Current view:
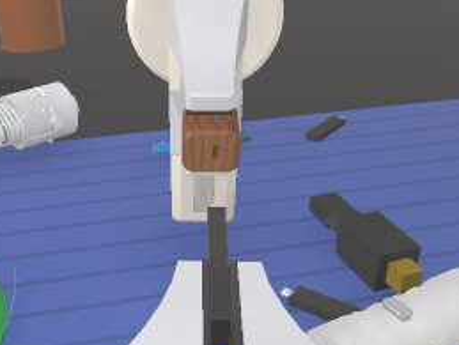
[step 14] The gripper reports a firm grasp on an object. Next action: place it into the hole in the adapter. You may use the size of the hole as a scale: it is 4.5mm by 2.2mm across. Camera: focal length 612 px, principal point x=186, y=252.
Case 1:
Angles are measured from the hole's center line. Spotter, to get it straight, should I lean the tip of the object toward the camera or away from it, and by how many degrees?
Away from the camera, 2°
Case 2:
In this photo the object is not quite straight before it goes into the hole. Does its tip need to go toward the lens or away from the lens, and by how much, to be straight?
Away from the lens, 2°
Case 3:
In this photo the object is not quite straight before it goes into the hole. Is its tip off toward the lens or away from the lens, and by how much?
Toward the lens, 2°
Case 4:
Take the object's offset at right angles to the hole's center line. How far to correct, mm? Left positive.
-1 mm
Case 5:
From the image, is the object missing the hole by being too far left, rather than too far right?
Yes
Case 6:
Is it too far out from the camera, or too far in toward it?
Too far out from the camera, 2 mm.
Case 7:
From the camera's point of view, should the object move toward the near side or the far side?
Toward the near side.
